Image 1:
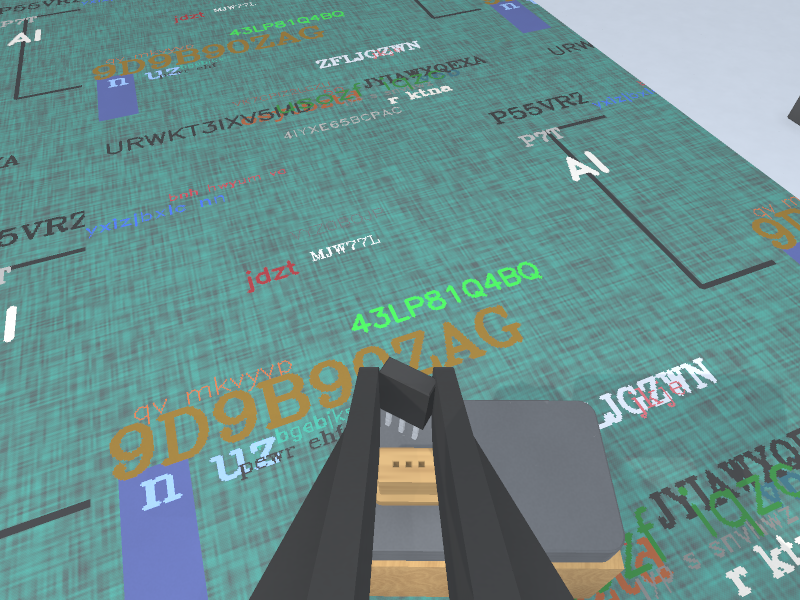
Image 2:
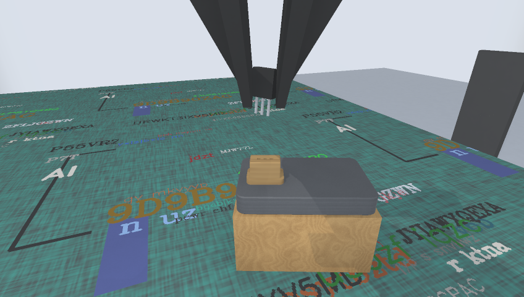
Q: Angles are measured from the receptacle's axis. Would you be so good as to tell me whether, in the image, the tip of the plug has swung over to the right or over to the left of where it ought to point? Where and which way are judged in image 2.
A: It has swung 5.1° over to the left.
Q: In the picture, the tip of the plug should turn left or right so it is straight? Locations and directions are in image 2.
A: right
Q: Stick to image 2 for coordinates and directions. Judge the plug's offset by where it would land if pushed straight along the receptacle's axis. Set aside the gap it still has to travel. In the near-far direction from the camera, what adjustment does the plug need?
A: Move it farther from the camera.
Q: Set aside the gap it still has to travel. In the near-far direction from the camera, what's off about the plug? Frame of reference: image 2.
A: It's too near the camera.
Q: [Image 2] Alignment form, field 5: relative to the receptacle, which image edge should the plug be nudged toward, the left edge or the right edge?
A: Right edge
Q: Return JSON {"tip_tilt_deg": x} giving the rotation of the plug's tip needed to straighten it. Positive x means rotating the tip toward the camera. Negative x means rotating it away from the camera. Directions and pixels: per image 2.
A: {"tip_tilt_deg": -2.8}
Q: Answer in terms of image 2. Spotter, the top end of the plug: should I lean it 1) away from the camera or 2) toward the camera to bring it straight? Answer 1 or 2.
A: 2
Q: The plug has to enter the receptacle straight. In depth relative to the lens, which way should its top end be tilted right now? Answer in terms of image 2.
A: Toward the lens
